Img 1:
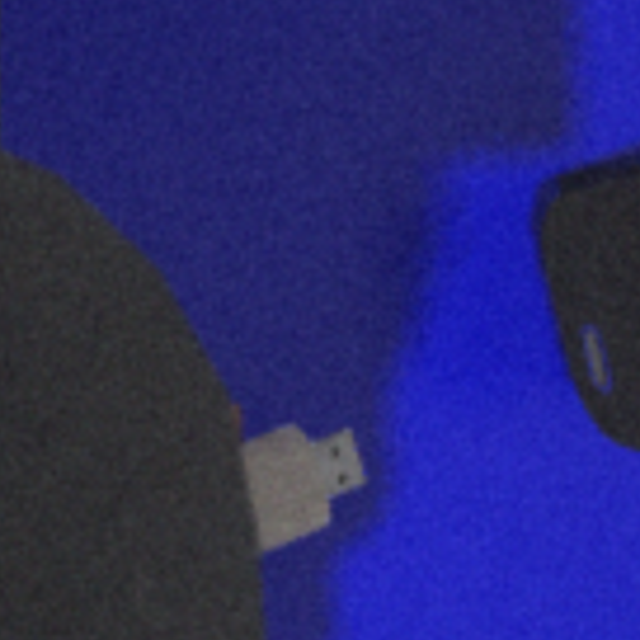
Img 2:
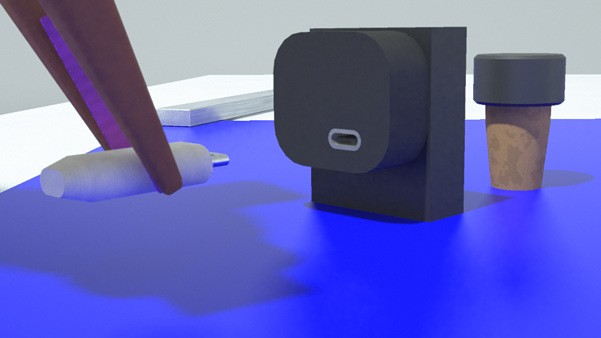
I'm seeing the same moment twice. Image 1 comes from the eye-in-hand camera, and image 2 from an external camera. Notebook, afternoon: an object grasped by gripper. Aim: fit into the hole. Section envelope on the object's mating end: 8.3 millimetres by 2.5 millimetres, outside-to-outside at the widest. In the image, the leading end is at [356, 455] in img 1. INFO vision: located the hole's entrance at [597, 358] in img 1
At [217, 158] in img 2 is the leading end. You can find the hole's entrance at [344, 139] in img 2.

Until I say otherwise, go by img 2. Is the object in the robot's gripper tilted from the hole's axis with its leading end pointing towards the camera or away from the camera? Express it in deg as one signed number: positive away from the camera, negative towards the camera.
0
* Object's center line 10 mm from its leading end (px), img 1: [290, 482]
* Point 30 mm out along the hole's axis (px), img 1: [429, 426]
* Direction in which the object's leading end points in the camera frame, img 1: [0.85, -0.34, 0.39]
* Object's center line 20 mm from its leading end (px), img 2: [142, 169]
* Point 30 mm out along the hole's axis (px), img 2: [256, 152]
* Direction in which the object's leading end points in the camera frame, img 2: [0.70, -0.12, 0.70]
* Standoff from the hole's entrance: 41.7 mm
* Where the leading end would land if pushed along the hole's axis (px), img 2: [344, 139]
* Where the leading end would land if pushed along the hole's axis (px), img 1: [597, 358]

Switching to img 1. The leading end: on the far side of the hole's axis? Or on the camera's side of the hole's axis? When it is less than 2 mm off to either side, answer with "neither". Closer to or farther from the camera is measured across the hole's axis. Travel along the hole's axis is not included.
neither

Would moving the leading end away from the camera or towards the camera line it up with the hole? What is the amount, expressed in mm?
0.0 mm
